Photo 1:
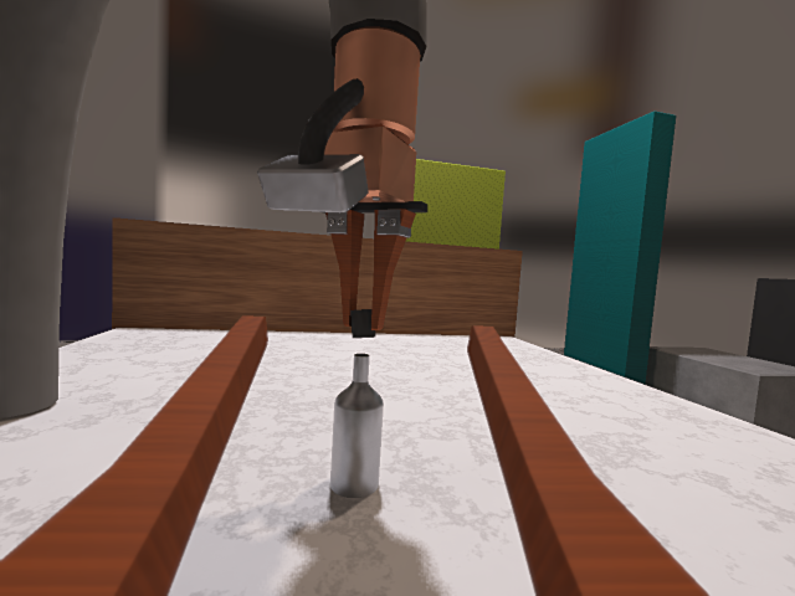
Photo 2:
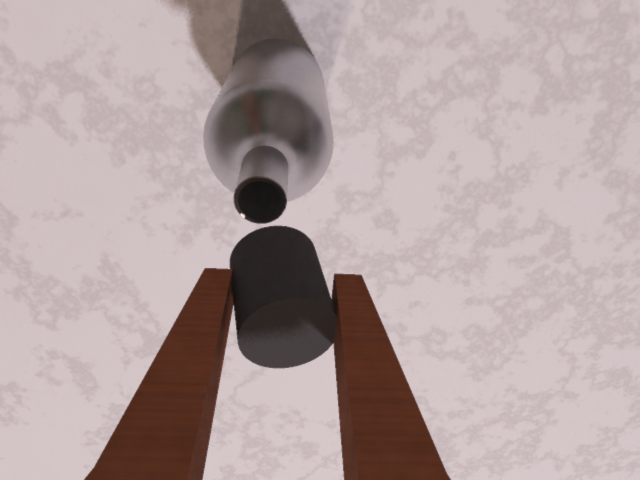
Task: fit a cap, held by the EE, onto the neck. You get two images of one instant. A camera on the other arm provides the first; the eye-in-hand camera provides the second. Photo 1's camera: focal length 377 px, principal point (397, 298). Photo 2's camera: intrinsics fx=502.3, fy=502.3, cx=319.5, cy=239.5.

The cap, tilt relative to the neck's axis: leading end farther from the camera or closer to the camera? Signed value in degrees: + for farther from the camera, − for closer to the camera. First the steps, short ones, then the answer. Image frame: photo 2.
Leading end at (273, 259)
20 mm back along its center line: (288, 333)
If it were straight, that would be at (267, 323)
The difference has a component of 9.3 px farther from the camera
At about 4.51 px/mm, that's 9.3 / 4.51 = 2.1 mm
Its rear end leans asin(2.1 / 20) = 6° that way, so its leading end points closer to the camera
Final answer: -6
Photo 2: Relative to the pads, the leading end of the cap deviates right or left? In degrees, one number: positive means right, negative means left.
-10
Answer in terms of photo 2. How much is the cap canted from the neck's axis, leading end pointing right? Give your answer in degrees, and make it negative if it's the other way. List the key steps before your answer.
Leading end at (273, 259)
20 mm back along its center line: (288, 333)
If it were straight, that would be at (267, 323)
The difference has a component of 22.2 px right
At about 5.83 px/mm, that's 22.2 / 5.83 = 3.8 mm
Its rear end leans asin(3.8 / 20) = 11° that way, so its leading end points left
Final answer: -11
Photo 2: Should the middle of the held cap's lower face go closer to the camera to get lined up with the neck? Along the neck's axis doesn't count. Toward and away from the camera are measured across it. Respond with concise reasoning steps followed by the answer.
Photo 2: leading end at (273, 259), neck at (260, 201)
Photo 1: leading end at (364, 337), neck at (361, 355)
Let g be the gap along the axis, d the offset away from photo 2's camera, and s the offset to the right in photo 2
s ≈ 4.1 mm
In photo 2 it looks 11.4 mm out along the axis: 0.45 g + 0.89 d - 0.04 s = 11.4
In photo 1 it looks 12.7 mm out along the axis: 0.97 g + 0.19 d + 0.13 s = 12.7
Solving: g = 11.1 mm, d = 7.4 mm
Final answer: Yes
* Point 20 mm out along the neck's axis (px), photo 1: (363, 327)
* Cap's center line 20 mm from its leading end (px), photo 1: (362, 311)
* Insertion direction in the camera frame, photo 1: [-0.06, 1.00, 0.08]
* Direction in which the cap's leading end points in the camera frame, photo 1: [0.05, 0.99, -0.11]
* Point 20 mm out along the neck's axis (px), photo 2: (252, 250)
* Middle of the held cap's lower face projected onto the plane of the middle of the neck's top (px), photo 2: (275, 233)
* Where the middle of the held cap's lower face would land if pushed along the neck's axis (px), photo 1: (363, 352)
